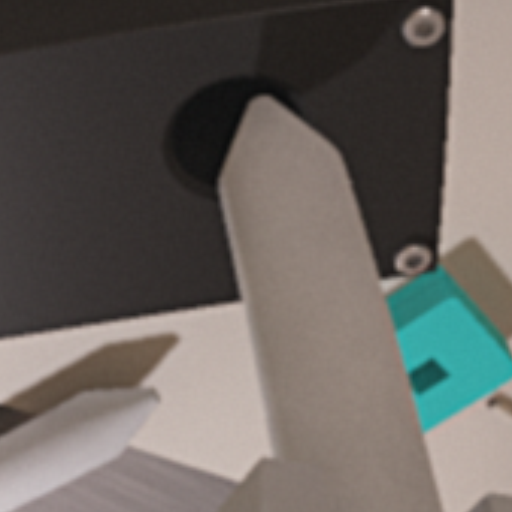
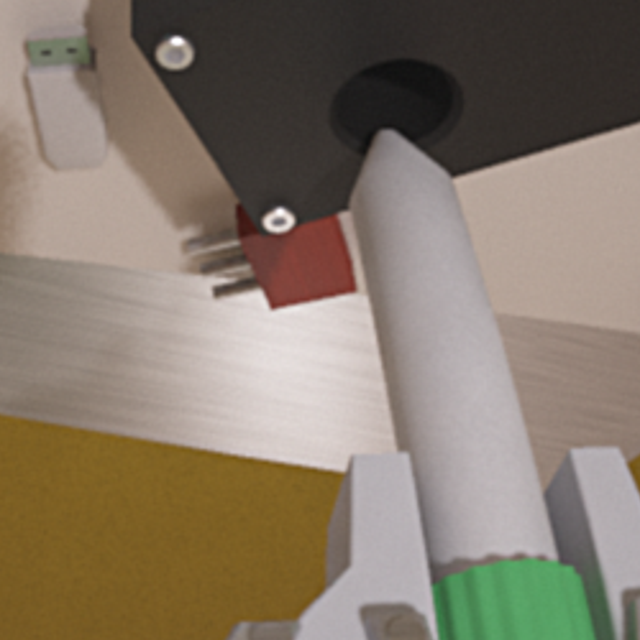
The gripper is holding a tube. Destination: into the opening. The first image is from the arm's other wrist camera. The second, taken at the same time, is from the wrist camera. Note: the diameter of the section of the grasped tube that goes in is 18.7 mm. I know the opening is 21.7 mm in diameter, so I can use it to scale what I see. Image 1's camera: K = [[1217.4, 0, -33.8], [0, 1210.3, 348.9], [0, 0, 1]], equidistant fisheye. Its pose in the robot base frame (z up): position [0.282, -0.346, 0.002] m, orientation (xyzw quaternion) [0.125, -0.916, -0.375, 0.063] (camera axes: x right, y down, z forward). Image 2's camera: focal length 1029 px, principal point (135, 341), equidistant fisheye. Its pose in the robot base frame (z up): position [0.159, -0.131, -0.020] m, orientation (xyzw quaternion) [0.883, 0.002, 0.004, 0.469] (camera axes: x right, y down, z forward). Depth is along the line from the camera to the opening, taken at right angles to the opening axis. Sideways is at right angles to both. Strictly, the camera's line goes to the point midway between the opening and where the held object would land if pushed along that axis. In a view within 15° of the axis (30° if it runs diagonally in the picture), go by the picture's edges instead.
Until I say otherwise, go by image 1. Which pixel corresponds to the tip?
(262, 108)
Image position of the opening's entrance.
(239, 140)
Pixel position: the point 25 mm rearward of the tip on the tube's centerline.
(292, 219)
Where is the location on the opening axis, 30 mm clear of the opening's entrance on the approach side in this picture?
(280, 262)
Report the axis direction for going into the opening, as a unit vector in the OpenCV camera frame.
[-0.02, -0.70, 0.71]
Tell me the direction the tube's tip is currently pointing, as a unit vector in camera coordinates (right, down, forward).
[0.00, -0.77, 0.64]
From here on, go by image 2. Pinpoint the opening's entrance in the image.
(396, 110)
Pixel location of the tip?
(386, 139)
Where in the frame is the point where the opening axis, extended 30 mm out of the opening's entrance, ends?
(427, 238)
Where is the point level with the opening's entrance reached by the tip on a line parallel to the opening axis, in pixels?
(385, 137)
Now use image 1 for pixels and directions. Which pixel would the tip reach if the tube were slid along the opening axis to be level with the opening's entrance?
(261, 106)
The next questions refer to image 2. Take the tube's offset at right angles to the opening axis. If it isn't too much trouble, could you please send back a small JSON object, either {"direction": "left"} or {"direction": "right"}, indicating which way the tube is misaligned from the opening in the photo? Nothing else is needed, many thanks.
{"direction": "left"}
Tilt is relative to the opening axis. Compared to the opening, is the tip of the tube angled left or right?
Left.
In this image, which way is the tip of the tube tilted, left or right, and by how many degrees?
Left, 2 degrees
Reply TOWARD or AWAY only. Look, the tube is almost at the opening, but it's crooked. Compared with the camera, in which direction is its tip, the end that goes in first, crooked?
AWAY
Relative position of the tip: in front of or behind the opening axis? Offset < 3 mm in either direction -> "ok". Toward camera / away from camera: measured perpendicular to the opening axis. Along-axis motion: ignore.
behind
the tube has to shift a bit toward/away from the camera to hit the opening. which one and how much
toward, 6.2 mm
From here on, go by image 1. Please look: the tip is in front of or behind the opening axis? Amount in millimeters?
in front, 4.8 mm
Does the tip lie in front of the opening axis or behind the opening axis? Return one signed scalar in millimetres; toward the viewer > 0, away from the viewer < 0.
4.8
